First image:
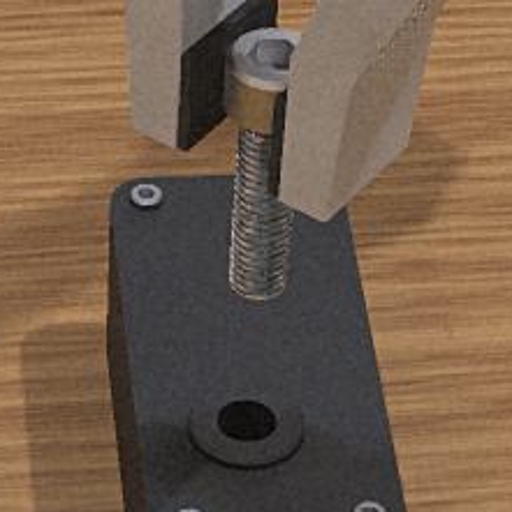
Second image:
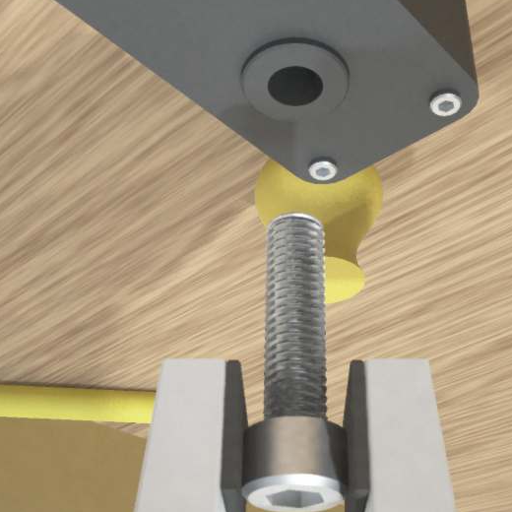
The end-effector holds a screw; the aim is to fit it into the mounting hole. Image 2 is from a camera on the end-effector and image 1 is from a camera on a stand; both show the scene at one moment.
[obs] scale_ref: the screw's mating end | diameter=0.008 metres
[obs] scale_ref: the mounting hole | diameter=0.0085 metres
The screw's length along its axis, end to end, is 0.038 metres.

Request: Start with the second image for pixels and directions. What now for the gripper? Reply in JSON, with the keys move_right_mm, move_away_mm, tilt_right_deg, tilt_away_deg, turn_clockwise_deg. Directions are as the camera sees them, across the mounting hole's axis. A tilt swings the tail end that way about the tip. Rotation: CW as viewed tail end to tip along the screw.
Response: {"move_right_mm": 0.0, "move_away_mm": 0.0, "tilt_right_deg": 0, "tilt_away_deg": 0, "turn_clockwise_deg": 0}
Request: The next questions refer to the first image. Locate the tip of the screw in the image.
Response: (257, 281)
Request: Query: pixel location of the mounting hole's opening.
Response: (246, 420)
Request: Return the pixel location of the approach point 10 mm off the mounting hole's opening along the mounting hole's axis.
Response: (250, 369)
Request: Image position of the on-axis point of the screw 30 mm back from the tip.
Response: (271, 104)
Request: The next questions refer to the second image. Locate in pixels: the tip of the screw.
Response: (295, 227)
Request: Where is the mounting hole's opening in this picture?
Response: (295, 86)
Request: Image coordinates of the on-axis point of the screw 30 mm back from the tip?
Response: (295, 434)
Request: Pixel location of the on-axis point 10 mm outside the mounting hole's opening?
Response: (295, 136)
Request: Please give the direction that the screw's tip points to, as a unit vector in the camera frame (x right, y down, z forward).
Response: [0.00, -0.86, 0.51]
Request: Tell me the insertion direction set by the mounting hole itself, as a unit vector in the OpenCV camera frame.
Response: [0.00, -0.86, 0.51]
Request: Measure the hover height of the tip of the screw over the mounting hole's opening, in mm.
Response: 26 mm
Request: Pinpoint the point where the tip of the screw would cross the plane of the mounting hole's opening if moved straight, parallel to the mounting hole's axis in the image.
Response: (295, 86)
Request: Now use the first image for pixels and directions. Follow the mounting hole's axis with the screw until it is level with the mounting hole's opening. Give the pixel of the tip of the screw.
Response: (246, 420)
